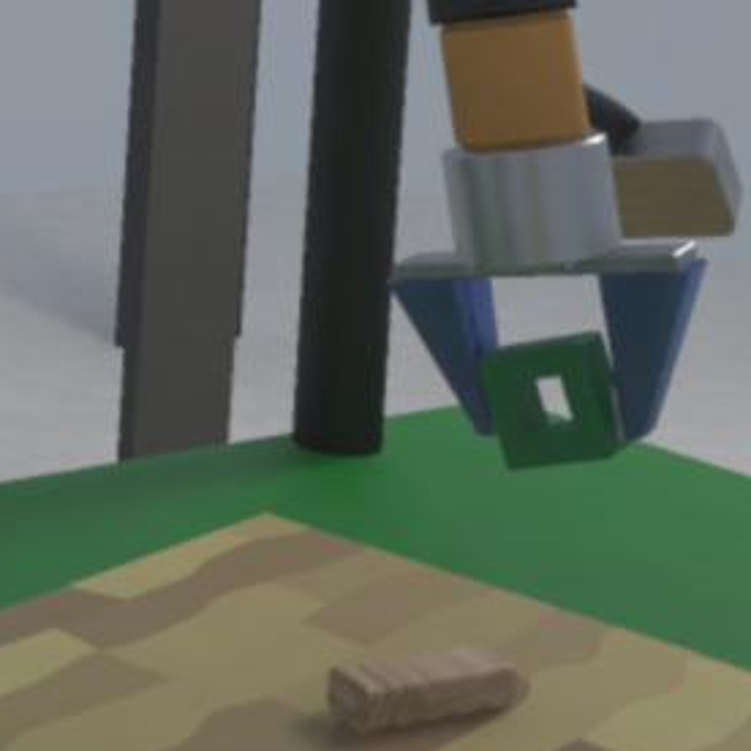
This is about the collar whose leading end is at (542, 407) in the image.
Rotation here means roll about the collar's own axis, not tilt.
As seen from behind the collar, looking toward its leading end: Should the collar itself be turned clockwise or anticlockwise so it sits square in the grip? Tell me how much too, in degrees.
9° anticlockwise
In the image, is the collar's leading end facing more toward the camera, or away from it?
toward
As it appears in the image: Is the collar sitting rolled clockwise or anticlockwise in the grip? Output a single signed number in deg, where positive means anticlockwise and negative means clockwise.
9
